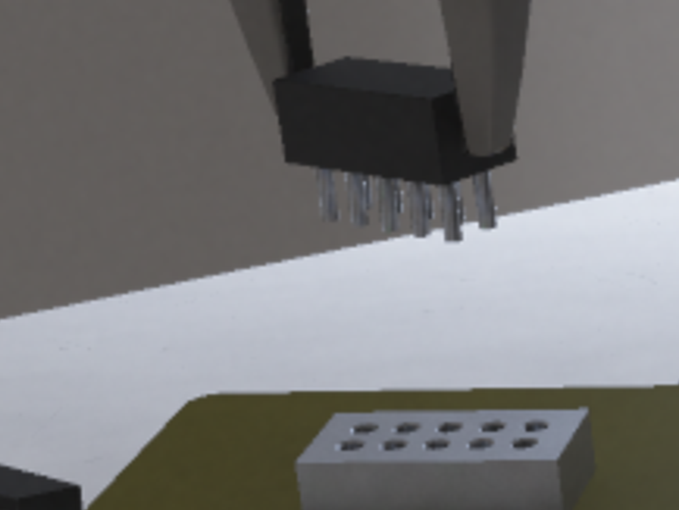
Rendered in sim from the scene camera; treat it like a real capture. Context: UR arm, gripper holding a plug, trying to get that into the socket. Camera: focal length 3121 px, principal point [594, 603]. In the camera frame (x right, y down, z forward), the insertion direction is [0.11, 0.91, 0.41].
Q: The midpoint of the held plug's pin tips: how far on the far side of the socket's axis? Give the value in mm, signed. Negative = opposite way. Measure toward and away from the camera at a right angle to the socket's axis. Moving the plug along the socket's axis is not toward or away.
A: -0.3

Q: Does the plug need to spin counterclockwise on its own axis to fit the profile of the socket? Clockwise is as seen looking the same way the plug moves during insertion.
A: yes
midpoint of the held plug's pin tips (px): [408, 223]
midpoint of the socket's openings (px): [443, 435]
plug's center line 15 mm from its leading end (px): [396, 138]
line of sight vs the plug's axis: 75°
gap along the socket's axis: 39.6 mm
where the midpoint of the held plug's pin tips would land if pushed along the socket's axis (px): [437, 436]
